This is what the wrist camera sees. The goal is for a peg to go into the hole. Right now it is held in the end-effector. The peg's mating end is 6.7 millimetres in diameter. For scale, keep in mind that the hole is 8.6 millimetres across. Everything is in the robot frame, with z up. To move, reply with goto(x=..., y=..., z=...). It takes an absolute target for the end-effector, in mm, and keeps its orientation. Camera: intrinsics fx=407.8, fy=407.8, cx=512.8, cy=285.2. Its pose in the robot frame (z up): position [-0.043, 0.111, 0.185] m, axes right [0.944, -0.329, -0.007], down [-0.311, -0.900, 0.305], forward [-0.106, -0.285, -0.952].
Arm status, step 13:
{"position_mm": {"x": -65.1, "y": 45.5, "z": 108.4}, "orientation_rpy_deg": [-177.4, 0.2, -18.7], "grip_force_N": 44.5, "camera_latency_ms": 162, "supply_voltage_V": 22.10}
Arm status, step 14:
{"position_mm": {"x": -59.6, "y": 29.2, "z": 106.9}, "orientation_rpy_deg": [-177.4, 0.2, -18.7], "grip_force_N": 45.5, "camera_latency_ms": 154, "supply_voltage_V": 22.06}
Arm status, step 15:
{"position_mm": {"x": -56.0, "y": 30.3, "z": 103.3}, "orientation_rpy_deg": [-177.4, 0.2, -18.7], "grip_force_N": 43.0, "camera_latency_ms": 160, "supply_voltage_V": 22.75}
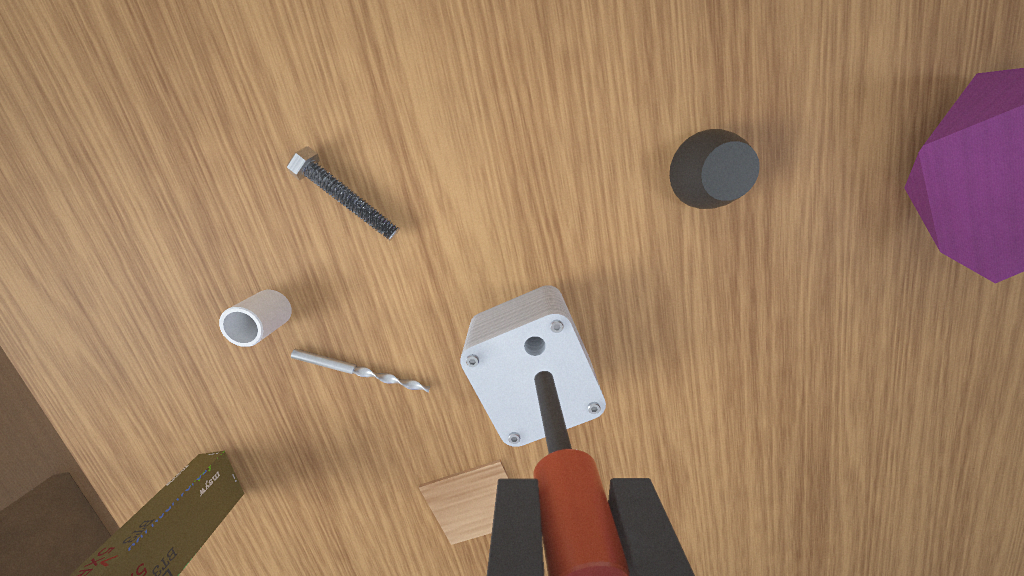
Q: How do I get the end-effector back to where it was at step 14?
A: goto(x=-59.6, y=29.2, z=106.9)
